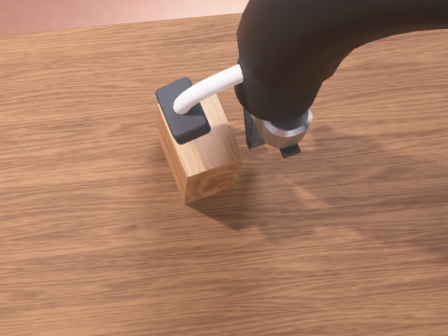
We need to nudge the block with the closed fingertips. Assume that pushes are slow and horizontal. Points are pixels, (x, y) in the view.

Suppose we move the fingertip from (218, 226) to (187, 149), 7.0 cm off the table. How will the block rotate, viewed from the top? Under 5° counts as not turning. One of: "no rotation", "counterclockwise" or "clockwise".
clockwise

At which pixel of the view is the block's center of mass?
(197, 147)

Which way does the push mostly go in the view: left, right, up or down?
up
